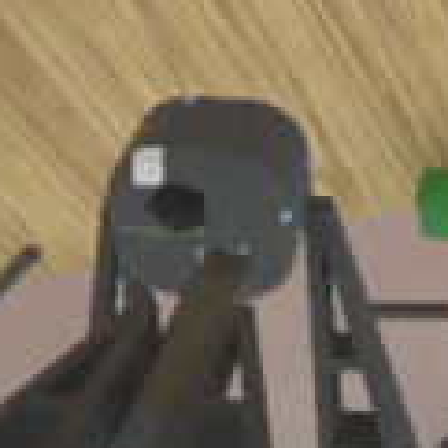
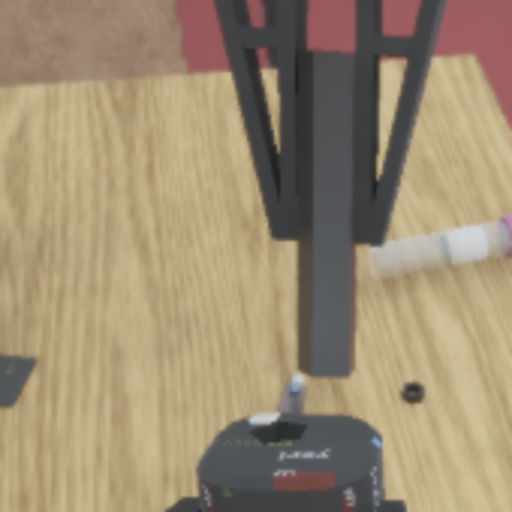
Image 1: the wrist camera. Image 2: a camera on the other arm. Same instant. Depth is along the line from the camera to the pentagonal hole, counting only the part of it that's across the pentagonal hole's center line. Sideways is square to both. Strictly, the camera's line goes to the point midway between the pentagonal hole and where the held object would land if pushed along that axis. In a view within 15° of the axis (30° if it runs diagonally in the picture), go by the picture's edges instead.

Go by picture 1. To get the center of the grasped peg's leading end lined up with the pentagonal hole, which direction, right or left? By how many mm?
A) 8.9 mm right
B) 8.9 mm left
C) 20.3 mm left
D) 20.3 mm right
B

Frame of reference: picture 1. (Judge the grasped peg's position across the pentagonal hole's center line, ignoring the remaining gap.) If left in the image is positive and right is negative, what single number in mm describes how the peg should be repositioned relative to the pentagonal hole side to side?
+8.9 mm

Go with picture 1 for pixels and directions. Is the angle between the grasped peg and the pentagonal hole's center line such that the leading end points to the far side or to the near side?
Far side

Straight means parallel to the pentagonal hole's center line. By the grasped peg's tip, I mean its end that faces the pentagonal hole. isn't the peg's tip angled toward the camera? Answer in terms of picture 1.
no
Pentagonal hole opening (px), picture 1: (177, 207)
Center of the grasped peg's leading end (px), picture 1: (225, 274)
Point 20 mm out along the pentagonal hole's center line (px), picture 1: (135, 293)
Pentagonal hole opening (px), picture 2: (279, 432)
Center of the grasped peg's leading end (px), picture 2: (327, 372)
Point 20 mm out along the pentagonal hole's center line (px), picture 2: (265, 297)
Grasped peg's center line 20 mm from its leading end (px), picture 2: (328, 224)
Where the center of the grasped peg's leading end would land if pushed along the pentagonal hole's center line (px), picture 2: (333, 442)
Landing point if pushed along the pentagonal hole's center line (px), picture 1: (243, 230)
